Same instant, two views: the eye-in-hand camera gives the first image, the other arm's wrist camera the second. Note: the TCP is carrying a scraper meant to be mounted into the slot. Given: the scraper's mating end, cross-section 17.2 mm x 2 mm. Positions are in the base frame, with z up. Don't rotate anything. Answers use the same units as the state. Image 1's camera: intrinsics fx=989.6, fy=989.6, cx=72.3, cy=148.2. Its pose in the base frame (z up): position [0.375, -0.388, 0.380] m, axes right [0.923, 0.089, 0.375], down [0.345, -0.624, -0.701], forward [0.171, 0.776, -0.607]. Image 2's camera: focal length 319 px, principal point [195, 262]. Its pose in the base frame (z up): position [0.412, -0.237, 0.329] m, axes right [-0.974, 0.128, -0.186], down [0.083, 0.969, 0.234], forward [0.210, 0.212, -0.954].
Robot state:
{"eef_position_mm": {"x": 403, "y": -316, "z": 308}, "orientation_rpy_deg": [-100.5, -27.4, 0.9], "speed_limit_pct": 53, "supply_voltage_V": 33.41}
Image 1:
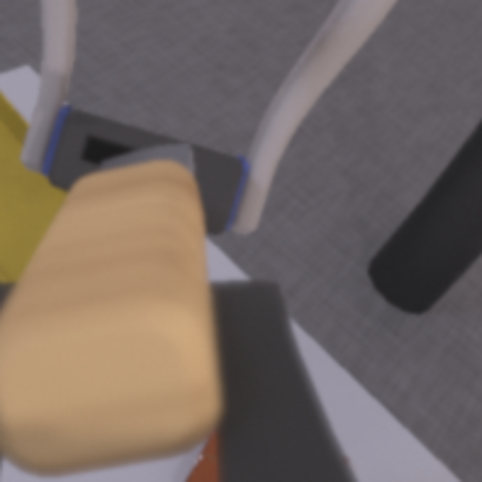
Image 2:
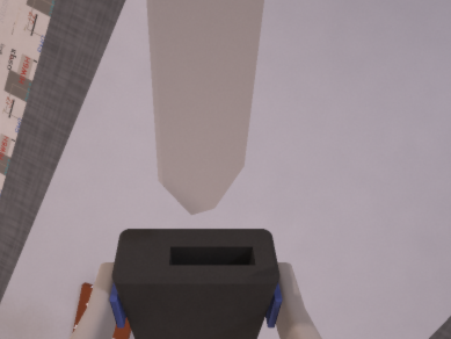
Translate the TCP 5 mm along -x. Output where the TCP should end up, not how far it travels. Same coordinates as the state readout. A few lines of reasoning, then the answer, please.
Now at {"x": 403, "y": -316, "z": 308}
Move by {"x": -5, "y": 0, "z": 0}
x: 403 - 5 = 398
y: -316 + 0 = -316
z: 308 + 0 = 308
Answer: {"x": 398, "y": -316, "z": 308}
